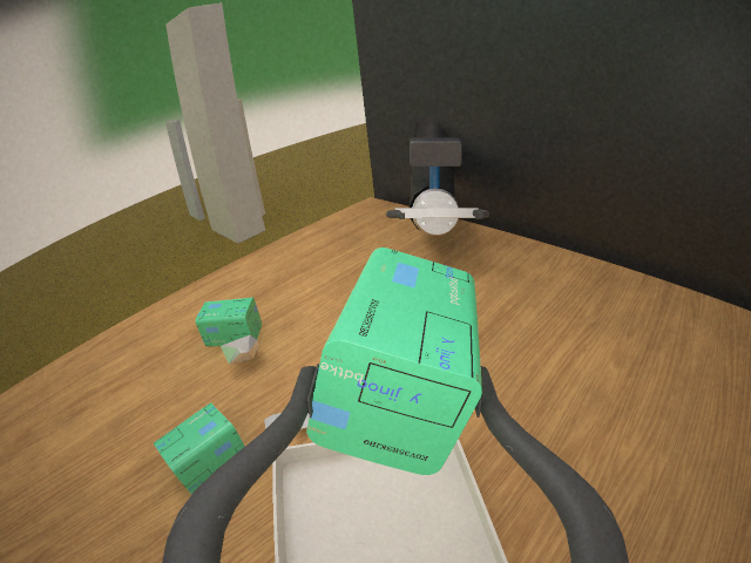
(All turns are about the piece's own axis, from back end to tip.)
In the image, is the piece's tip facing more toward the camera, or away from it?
Away
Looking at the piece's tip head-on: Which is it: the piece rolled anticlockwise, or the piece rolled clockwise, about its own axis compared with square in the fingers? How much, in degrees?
Anticlockwise, 14.6 degrees
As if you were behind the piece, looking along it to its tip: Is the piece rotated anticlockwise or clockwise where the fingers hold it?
Clockwise
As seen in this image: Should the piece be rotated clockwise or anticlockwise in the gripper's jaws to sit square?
Anticlockwise
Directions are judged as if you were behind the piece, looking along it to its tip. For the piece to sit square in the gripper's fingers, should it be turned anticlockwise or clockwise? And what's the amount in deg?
Anticlockwise, 14.6 degrees
